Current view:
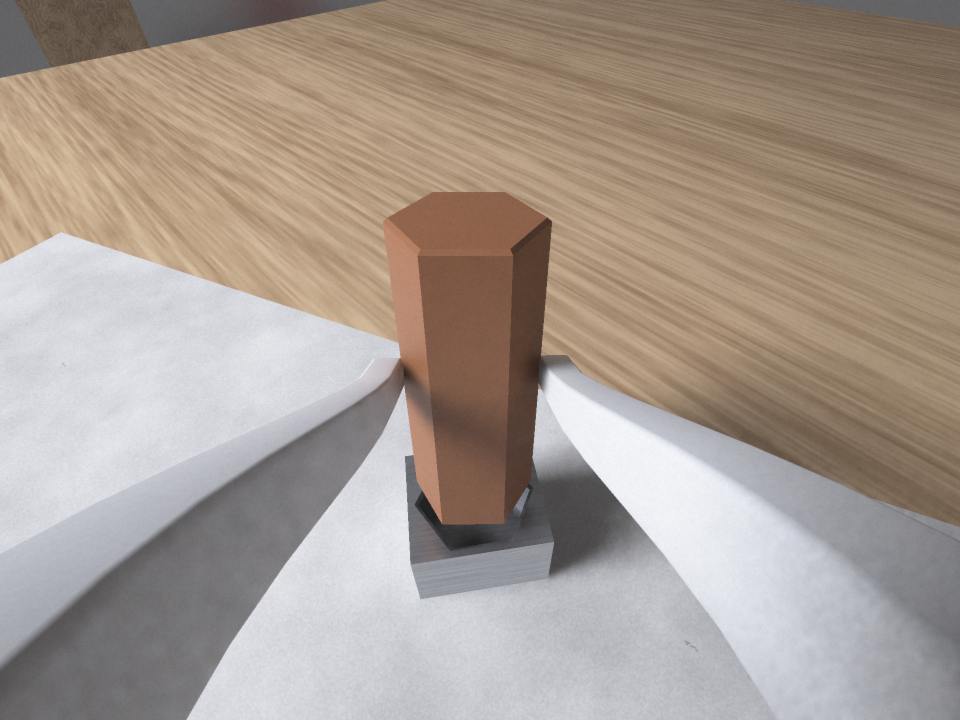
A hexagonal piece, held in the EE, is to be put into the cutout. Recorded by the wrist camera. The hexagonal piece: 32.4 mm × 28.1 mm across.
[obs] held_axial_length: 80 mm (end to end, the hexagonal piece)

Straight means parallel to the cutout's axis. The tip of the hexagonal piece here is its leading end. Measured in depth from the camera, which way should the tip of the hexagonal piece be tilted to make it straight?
Away from the camera
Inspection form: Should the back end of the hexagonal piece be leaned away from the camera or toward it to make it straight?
The back end should be leaned 6.9° toward the camera.
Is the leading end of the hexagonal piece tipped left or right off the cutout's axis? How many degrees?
1.3° left
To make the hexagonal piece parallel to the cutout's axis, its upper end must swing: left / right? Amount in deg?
1.3° left
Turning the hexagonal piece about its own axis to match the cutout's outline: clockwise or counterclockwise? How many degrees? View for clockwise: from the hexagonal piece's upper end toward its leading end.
8.5° counterclockwise
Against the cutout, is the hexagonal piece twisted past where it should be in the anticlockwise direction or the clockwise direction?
clockwise
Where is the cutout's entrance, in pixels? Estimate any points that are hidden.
(474, 496)
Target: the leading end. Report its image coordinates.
(473, 483)
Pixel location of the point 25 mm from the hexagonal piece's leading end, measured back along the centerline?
(472, 421)
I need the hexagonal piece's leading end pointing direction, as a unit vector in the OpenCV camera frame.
[0.00, 0.78, 0.62]
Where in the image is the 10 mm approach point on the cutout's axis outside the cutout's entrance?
(473, 478)
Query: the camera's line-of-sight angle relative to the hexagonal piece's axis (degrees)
38.0
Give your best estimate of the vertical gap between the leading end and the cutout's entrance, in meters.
0.0079
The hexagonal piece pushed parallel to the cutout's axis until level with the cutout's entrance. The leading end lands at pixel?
(474, 497)
